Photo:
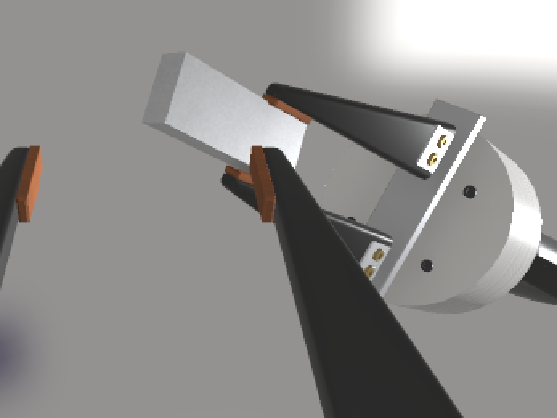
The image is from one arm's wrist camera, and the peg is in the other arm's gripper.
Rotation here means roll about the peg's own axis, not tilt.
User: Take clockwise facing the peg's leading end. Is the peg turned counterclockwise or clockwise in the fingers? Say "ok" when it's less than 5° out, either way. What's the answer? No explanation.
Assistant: counterclockwise
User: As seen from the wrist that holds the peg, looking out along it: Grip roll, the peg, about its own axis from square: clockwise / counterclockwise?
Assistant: clockwise
